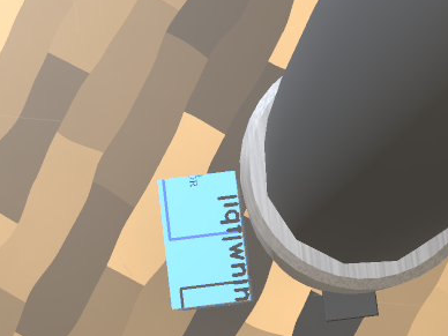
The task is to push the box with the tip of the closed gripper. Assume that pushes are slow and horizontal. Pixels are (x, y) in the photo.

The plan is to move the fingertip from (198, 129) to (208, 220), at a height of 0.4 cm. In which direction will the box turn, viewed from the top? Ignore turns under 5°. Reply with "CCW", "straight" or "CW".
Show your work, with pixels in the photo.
In the photo, it goes mostly down.
The center of mass is at (208, 244). Projected to the push's height, it's at (212, 248).
The push's line passes through the center of mass.
Pushing down, through the center of mass, slides it with almost no turn.
Answer: straight
